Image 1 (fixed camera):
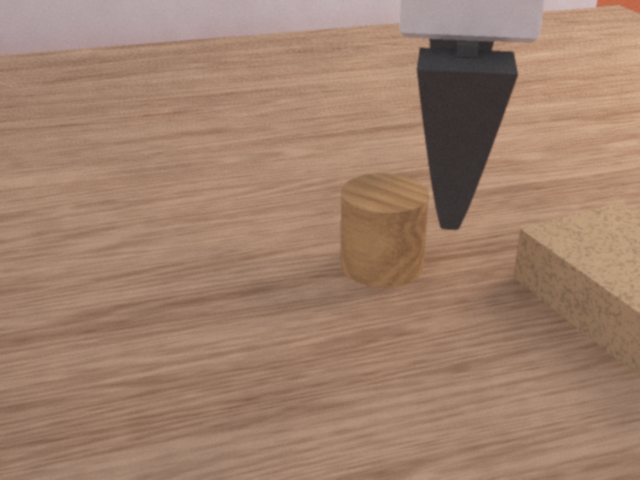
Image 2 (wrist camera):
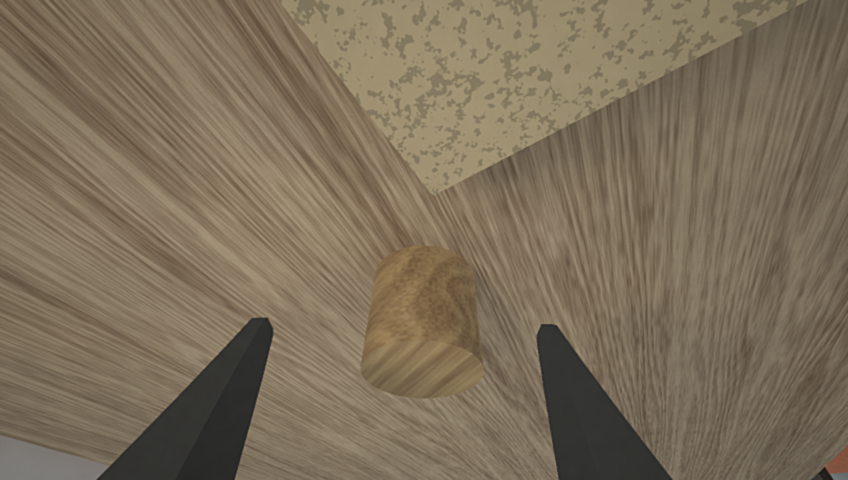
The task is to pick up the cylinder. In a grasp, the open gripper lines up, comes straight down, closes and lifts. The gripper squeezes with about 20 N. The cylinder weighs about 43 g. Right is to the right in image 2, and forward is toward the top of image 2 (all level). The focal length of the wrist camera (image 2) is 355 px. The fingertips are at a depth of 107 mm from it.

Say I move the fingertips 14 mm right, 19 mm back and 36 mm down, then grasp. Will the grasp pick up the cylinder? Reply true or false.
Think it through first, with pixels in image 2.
Open fingertips: [346, 274] and [543, 278]
Their height above the table: 10 mm
Way in: clear.
The fingers overlap it by 34 mm from their tips.
Width at the pads: 43 mm
Once gripped, the pads press on it about 10° from head-on.
Weight: about 43 g
Center of mass: [423, 321], 15 mm horizontally from the middle of where it's gripped
The pads can hold that.
Answer: true

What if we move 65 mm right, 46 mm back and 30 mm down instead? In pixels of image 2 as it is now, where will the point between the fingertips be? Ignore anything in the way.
[555, 328]

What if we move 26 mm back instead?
[407, 367]

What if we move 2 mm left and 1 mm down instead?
[396, 323]

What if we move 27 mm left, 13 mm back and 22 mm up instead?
[305, 418]

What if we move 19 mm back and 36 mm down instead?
[411, 275]

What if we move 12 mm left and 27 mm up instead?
[349, 420]

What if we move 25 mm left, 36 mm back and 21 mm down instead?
[351, 329]
